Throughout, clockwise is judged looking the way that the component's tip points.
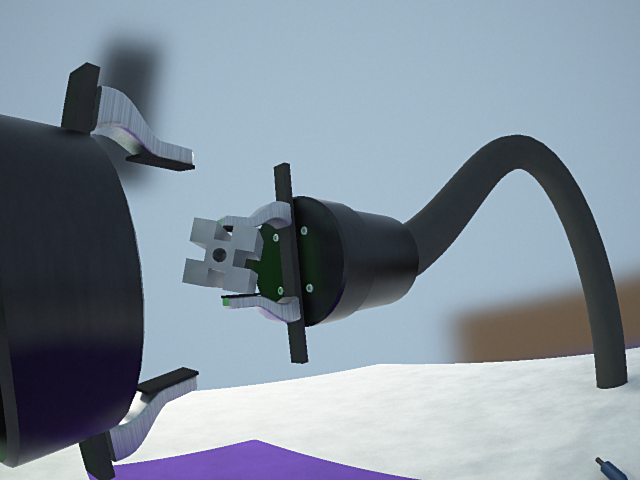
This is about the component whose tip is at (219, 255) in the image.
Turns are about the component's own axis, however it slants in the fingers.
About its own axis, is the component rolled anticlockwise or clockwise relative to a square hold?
anticlockwise
